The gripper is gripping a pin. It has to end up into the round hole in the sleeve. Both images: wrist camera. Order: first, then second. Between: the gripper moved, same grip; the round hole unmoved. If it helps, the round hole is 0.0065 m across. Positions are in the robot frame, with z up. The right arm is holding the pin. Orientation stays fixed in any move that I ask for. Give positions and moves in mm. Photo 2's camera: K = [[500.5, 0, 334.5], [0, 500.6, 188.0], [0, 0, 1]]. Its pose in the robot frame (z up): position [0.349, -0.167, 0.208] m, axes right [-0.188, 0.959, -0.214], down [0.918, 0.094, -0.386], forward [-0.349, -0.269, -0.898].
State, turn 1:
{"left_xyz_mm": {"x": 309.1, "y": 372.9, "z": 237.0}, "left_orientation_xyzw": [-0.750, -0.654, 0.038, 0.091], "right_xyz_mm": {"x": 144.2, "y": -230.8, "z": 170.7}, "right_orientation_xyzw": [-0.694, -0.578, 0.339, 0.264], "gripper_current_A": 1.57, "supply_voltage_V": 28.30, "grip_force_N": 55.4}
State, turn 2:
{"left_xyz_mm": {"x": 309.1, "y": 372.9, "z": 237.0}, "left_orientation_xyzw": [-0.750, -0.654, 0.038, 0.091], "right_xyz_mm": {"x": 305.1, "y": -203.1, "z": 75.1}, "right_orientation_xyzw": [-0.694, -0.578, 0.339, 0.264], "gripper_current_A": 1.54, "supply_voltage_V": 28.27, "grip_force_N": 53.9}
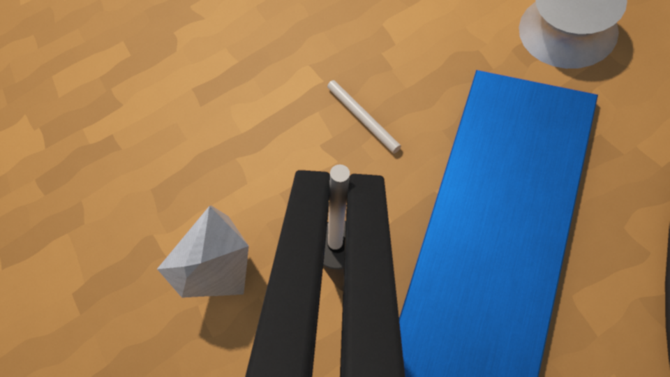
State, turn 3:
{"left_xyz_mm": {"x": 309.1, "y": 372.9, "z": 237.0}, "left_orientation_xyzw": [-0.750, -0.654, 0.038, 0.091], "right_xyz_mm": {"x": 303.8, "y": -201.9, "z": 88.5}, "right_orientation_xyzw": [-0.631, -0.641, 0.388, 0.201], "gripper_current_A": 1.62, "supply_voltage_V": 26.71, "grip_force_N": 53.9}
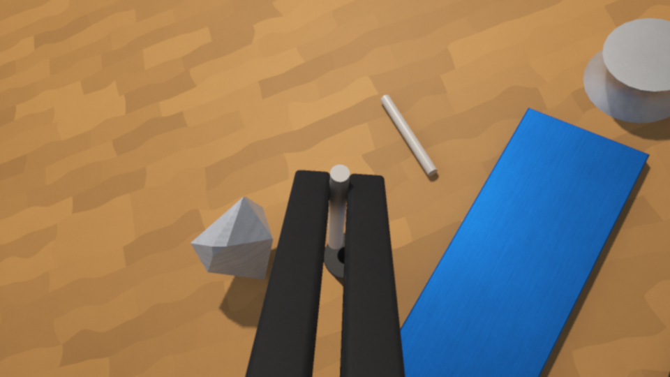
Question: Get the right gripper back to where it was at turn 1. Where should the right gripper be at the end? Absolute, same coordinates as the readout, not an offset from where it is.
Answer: {"x": 144.2, "y": -230.8, "z": 170.7}

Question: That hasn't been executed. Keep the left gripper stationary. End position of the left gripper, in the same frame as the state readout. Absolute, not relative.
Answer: {"x": 309.1, "y": 372.9, "z": 237.0}
